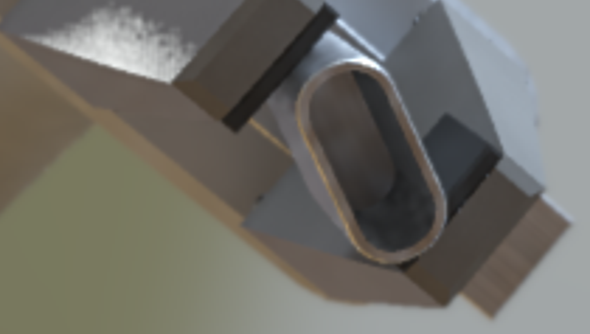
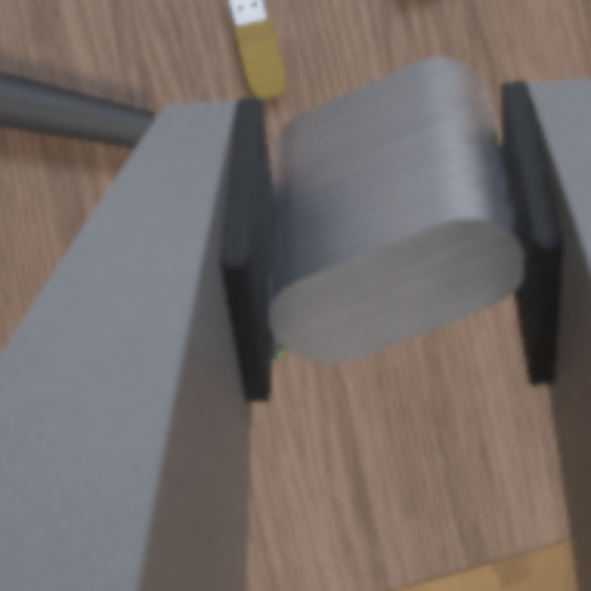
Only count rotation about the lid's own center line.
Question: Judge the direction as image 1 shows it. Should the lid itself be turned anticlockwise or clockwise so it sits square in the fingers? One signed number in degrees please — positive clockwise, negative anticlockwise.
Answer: -24
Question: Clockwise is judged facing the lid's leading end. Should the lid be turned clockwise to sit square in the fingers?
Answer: No
